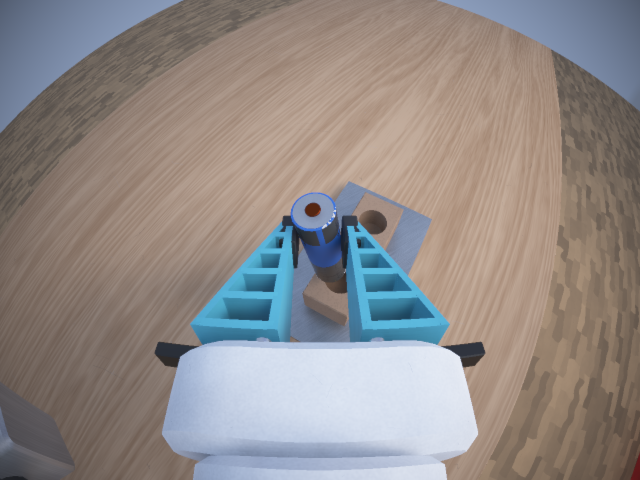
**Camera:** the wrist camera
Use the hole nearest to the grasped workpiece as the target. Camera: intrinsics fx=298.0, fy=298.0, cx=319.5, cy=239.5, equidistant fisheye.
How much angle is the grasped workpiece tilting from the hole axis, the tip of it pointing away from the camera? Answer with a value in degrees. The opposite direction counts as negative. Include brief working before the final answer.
Tip at (330, 267)
50 mm back along its center line: (319, 231)
If it were straight, that would be at (331, 229)
The difference has a component of 3.1 px toward the camera
At about 1.69 px/mm, that's 3.1 / 1.69 = 1.8 mm
Its top leans asin(1.8 / 50) = 2° that way, so its tip points away from the camera
=> 2
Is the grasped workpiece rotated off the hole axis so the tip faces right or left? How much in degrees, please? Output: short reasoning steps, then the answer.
Tip at (330, 267)
50 mm back along its center line: (319, 231)
If it were straight, that would be at (331, 229)
The difference has a component of 12.3 px left
At about 1.96 px/mm, that's 12.3 / 1.96 = 6.3 mm
Its top leans asin(6.3 / 50) = 7° that way, so its tip points right
=> 7° right
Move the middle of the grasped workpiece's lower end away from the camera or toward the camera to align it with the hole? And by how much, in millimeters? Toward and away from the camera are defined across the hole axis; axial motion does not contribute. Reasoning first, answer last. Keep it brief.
Tip at (330, 267), hole at (340, 278)
Gap along the axis ≈ 8.5 mm
Pushed straight in, it lands at (330, 272)
Its miss has a component of 4.8 px away from the camera
Scale that way ≈ 1.36 px/mm
Offset = 4.8 / 1.36 = 3.5 mm
=> 3.5 mm toward
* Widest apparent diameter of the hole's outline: 32 px
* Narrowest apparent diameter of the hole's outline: 30 px
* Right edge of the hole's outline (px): (356, 279)
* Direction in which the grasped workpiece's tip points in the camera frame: [0.14, 0.45, 0.88]
